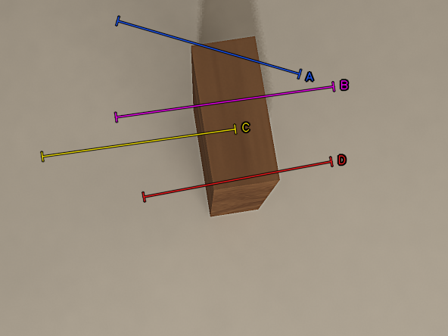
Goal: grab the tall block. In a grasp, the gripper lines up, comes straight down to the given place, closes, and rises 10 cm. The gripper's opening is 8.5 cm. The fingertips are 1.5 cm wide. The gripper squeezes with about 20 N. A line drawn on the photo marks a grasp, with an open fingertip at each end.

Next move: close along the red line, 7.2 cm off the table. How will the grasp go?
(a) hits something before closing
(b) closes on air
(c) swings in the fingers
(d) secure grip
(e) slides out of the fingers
d
